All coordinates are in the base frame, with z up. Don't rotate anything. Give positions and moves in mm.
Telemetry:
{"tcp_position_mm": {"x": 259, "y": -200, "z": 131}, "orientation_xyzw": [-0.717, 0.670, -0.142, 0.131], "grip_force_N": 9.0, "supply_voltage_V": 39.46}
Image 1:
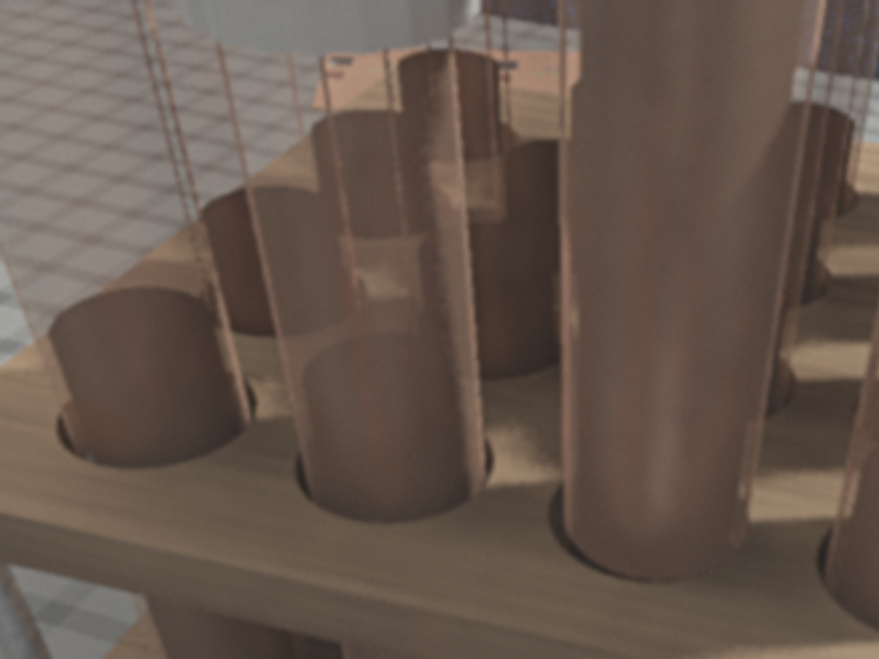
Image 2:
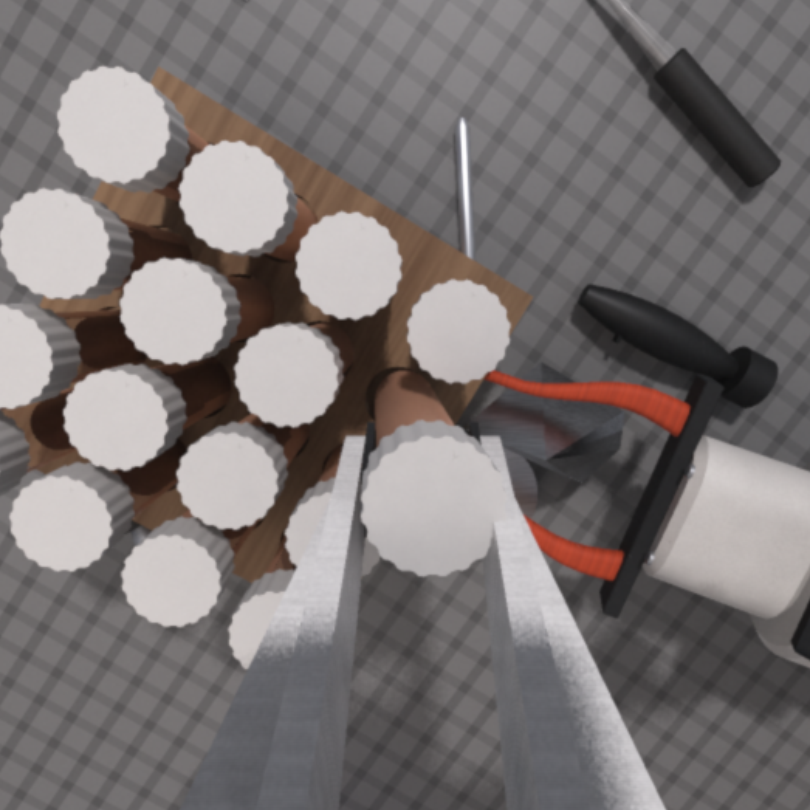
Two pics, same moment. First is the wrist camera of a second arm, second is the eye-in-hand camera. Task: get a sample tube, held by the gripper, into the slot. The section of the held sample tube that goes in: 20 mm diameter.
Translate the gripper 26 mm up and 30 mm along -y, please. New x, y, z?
{"x": 259, "y": -230, "z": 157}

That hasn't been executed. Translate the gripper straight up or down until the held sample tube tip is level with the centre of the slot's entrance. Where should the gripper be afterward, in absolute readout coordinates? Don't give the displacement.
{"x": 259, "y": -200, "z": 130}
